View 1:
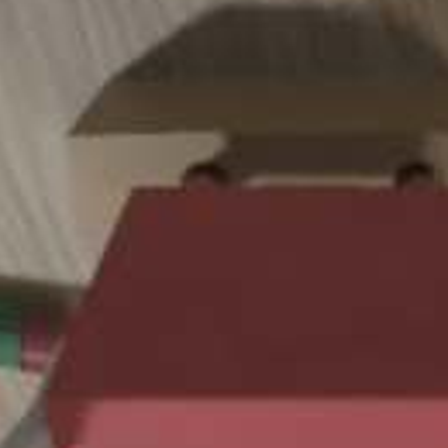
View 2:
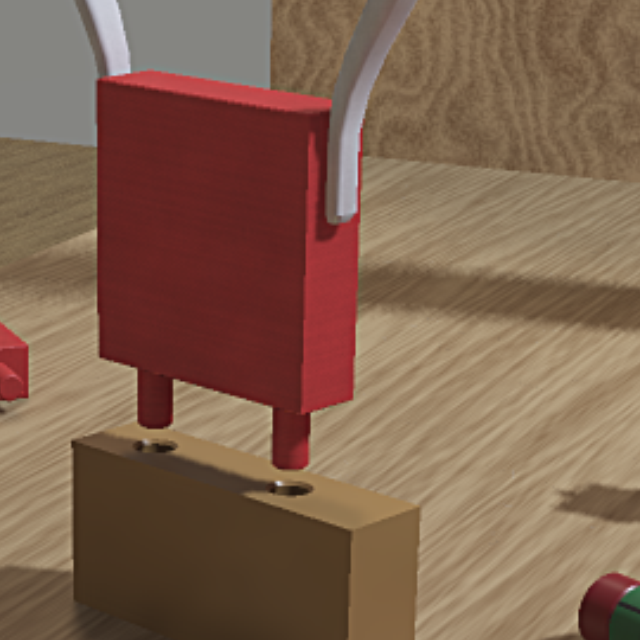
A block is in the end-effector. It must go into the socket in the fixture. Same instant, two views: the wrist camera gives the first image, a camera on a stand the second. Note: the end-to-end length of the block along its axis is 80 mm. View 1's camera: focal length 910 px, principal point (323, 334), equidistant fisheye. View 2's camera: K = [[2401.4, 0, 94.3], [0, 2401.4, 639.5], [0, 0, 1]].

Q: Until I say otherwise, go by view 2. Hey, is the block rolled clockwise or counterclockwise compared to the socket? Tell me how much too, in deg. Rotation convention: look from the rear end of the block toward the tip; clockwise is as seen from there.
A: 0.0°

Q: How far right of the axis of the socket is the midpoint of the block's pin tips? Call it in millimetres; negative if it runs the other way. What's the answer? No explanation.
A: 0
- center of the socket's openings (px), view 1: (311, 183)
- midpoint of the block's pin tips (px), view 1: (311, 193)
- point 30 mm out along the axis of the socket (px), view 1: (311, 249)
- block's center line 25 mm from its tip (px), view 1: (311, 250)
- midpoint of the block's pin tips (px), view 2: (220, 444)
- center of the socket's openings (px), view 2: (220, 466)
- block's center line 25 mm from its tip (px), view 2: (222, 338)
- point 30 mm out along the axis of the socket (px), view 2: (222, 339)
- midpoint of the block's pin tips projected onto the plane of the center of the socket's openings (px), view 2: (220, 466)
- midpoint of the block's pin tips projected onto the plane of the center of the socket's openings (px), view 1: (311, 183)
